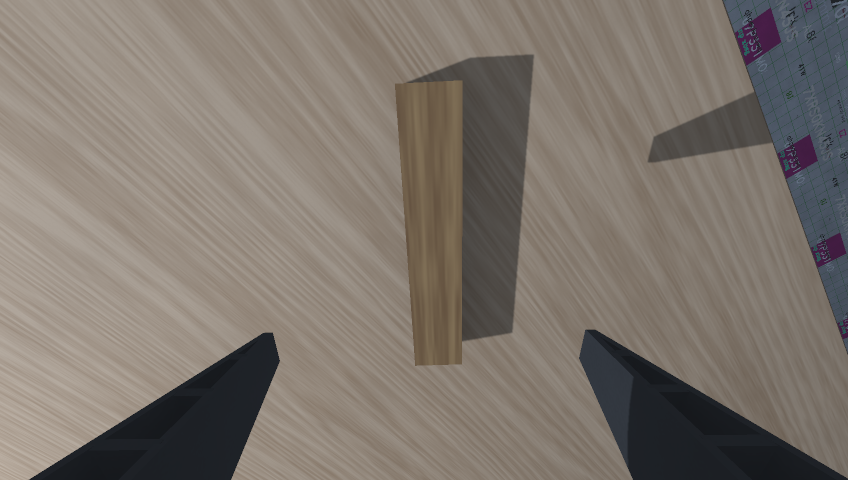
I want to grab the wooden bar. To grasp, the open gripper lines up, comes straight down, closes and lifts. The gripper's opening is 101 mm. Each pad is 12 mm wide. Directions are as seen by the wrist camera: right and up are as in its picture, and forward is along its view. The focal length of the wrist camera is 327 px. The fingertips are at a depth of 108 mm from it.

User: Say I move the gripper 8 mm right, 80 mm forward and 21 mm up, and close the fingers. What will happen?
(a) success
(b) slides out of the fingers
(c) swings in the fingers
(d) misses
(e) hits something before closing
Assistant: a

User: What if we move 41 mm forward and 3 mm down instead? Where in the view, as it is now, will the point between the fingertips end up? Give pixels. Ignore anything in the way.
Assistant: (427, 323)

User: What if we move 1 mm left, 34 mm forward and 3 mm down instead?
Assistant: (425, 326)
